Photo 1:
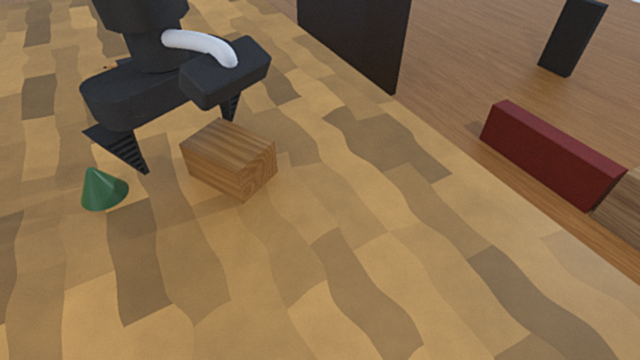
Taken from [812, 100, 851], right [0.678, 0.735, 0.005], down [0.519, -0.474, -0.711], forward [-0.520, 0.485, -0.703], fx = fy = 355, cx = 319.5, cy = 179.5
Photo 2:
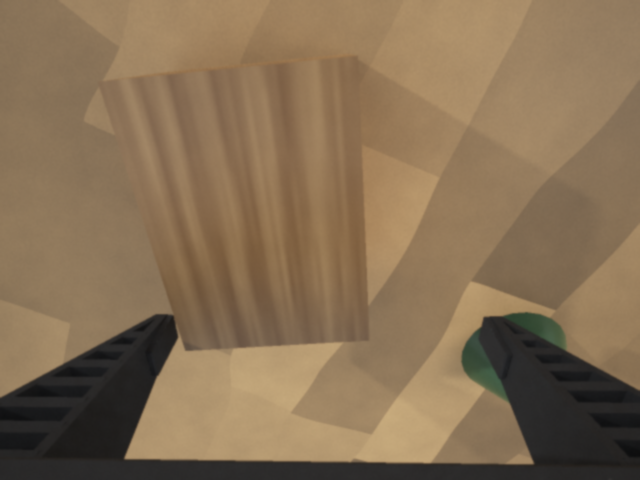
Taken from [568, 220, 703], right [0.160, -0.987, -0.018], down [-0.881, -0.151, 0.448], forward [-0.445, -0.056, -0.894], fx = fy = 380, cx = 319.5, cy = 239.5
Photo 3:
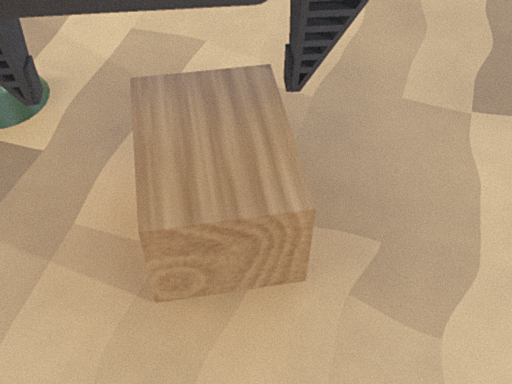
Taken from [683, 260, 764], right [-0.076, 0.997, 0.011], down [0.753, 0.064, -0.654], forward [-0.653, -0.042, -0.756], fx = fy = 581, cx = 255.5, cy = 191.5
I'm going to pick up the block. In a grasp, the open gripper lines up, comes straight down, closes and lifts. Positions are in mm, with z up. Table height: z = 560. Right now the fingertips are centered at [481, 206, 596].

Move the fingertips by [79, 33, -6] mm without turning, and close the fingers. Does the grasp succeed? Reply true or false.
true
